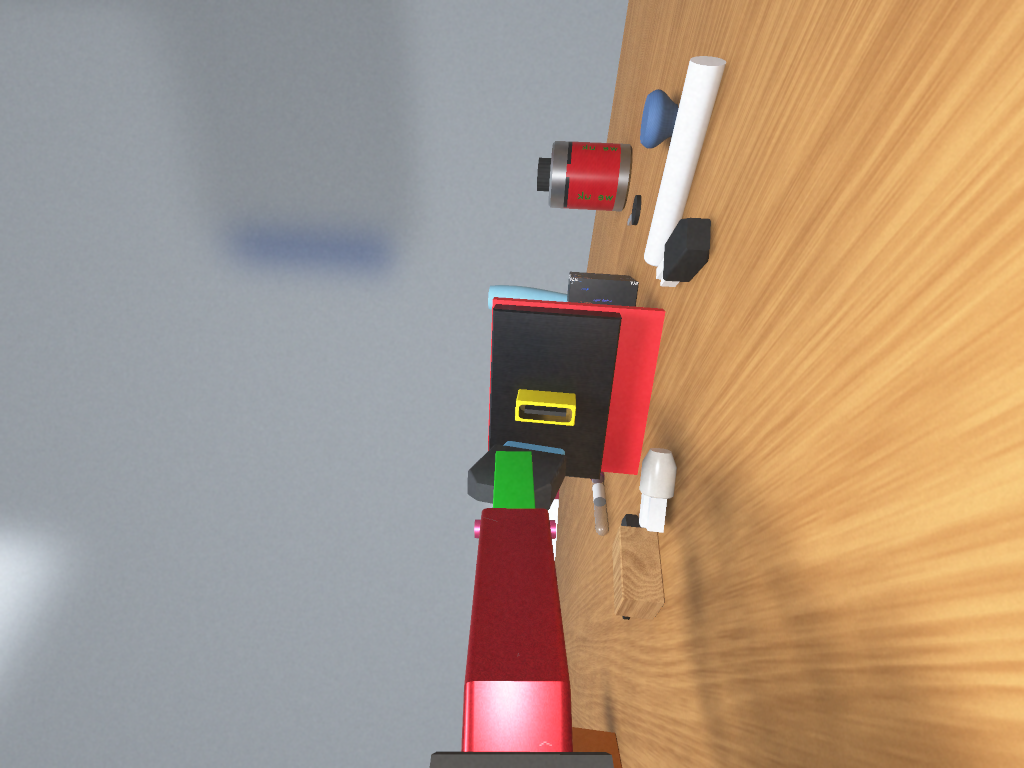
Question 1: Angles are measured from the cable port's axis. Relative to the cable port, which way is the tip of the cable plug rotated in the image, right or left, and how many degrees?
Right, 12 degrees

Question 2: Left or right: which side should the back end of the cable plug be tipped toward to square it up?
Right

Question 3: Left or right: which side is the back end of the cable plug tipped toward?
Left

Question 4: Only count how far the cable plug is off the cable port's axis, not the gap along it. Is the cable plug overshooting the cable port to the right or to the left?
left

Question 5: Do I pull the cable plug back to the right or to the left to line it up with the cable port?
right

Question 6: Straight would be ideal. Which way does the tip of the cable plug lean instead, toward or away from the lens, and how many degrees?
Away from the lens, 9°

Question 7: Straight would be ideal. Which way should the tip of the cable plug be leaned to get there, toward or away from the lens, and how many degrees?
Toward the lens, 9°

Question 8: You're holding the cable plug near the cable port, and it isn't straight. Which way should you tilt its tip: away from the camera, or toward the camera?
toward
